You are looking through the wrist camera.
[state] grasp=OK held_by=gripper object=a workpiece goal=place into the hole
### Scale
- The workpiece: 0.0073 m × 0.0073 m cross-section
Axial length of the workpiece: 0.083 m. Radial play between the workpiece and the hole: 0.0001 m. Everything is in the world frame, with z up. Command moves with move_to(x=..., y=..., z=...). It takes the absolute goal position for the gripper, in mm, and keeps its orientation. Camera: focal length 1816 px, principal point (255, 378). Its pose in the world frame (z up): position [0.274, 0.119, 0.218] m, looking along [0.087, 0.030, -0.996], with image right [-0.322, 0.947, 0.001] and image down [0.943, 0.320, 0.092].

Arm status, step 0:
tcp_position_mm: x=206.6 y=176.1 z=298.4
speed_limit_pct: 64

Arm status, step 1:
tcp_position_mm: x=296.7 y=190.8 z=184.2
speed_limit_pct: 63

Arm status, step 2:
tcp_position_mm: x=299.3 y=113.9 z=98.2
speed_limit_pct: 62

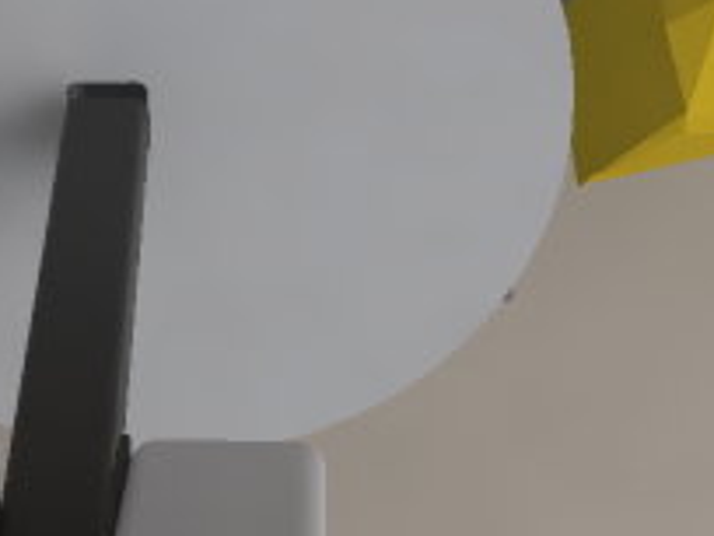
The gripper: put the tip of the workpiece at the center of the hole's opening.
move_to(x=298.2, y=113.4, z=96.2)
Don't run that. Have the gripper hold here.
move_to(x=299.3, y=113.9, z=98.2)
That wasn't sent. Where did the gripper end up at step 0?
x=206.6 y=176.1 z=298.4
